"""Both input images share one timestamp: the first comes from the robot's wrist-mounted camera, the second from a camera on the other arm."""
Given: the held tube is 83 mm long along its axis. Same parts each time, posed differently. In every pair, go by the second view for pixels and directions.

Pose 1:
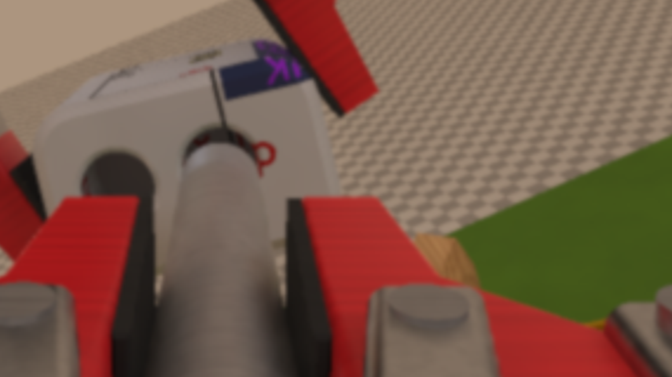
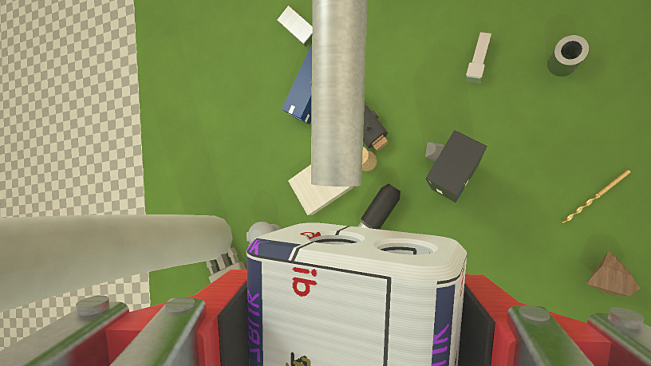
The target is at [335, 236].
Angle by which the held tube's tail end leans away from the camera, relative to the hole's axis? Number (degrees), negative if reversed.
0
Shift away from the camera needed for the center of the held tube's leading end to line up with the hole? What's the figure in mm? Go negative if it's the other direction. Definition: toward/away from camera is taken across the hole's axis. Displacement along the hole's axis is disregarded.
0.0
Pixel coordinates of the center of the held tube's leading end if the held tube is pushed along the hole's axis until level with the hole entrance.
[335, 236]

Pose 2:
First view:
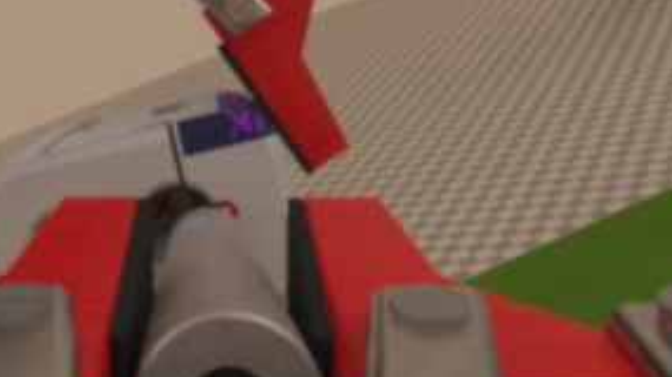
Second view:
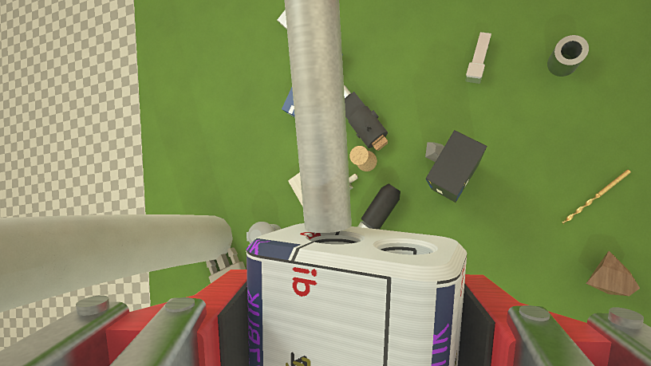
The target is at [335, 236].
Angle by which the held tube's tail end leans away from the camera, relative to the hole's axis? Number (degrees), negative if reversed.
-4
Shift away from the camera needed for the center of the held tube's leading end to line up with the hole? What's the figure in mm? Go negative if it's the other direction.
-4.6
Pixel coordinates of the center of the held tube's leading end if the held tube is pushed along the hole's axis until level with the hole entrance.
[328, 232]

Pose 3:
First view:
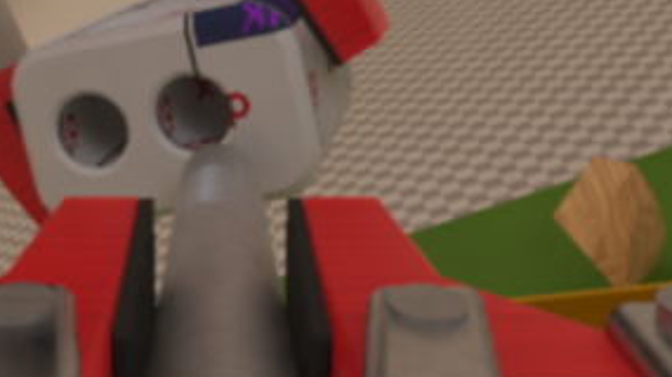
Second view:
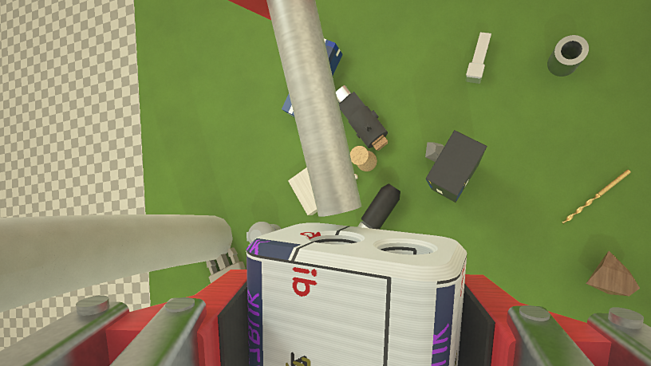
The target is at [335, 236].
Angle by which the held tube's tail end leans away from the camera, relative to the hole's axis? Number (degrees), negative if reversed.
3
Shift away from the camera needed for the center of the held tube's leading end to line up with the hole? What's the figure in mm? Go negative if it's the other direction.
-9.5
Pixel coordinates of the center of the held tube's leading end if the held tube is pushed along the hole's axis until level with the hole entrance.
[339, 228]

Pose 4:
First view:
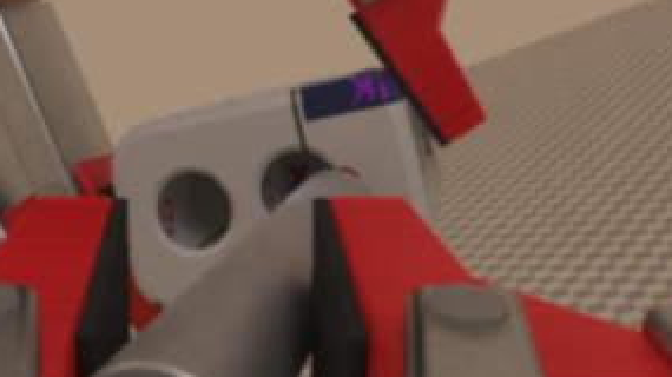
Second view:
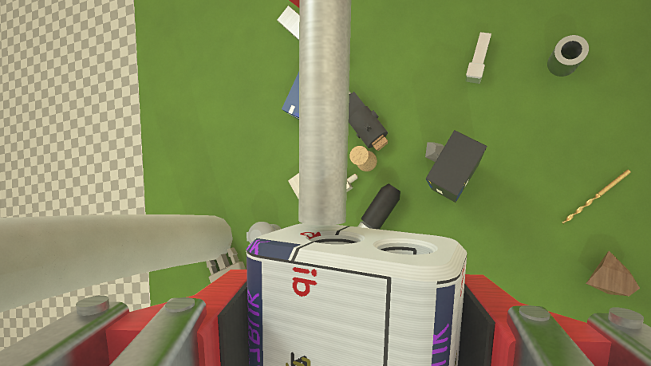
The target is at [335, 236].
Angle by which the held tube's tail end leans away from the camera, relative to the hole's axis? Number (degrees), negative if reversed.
0
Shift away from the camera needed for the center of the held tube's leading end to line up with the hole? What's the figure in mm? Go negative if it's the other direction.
-4.8
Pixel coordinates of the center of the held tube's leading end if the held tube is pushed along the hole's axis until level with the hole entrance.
[322, 232]
